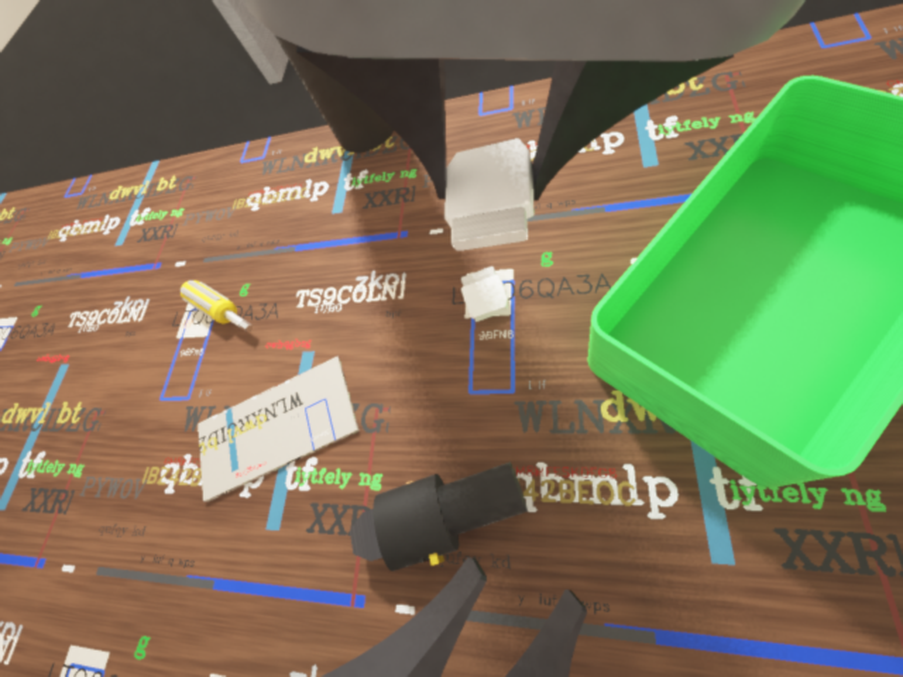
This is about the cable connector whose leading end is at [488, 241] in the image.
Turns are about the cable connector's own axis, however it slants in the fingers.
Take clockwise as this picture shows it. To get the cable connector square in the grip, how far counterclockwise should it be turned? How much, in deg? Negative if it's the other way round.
-19
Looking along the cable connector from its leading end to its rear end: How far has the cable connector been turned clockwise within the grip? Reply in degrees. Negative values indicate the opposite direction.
-19
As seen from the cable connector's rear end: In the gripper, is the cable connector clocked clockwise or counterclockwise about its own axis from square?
Clockwise
